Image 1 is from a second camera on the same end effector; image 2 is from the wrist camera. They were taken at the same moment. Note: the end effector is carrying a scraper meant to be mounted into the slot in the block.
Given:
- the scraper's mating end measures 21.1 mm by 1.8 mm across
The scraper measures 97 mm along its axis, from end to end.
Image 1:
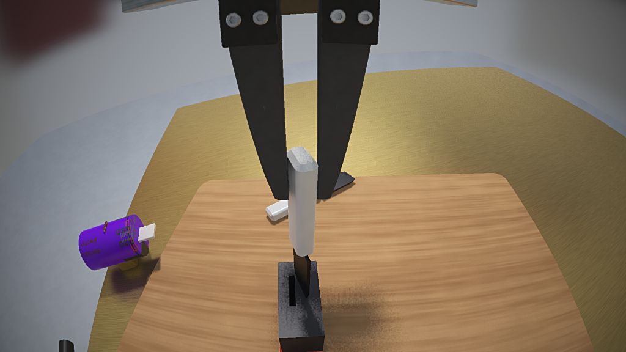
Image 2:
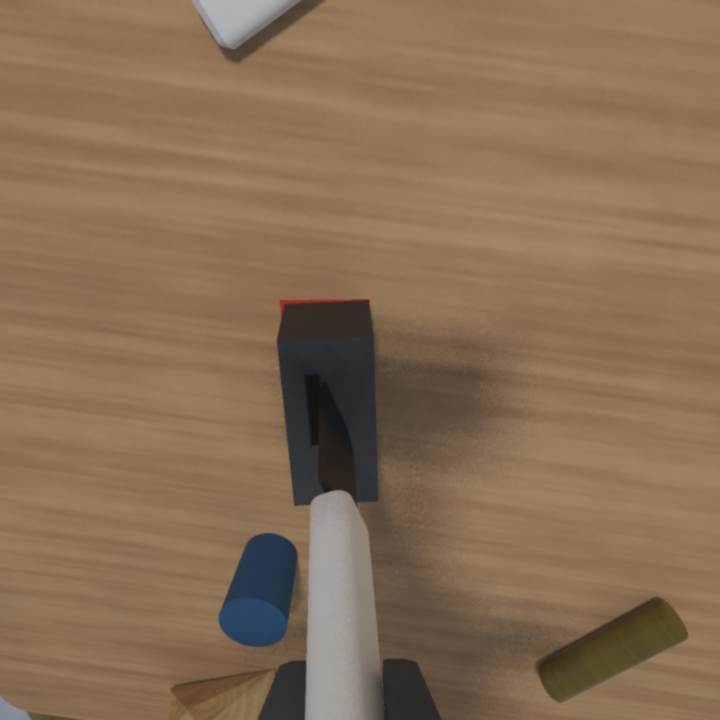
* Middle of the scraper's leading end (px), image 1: (301, 287)
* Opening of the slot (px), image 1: (292, 289)
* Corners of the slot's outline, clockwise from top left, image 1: (288, 275), (294, 274), (295, 305), (289, 305)
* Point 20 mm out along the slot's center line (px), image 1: (290, 271)
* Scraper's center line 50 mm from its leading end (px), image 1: (301, 236)
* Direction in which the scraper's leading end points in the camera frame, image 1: [-0.03, 0.79, 0.61]
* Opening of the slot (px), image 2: (315, 412)
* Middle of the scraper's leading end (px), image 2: (336, 407)
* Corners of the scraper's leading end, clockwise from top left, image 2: (323, 383), (326, 381), (348, 431), (345, 432)
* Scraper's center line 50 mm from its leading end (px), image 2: (340, 538)
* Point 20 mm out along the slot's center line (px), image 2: (313, 453)
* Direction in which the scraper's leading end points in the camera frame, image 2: [-0.05, -0.48, 0.88]
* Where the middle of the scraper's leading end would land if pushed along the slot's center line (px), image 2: (336, 406)
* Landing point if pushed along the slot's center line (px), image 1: (301, 287)
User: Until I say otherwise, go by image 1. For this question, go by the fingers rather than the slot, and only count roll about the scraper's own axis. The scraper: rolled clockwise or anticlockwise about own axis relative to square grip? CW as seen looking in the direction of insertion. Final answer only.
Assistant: Anticlockwise
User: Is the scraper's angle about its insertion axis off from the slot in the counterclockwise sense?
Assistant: Yes.
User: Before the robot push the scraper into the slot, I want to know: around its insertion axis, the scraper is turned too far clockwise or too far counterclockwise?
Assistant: Too far counterclockwise
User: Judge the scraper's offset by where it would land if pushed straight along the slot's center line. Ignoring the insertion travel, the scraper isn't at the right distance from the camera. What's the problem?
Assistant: It's too far from the camera.
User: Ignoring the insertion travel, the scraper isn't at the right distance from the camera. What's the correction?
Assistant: Bring it closer to the camera.
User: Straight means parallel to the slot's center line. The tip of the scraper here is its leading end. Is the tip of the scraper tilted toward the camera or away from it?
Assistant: away
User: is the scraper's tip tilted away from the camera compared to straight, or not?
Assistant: yes
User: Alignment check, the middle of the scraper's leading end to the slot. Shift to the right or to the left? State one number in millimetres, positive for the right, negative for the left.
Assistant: -5.9
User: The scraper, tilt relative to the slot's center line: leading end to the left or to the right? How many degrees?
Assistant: Left, 0.9 degrees
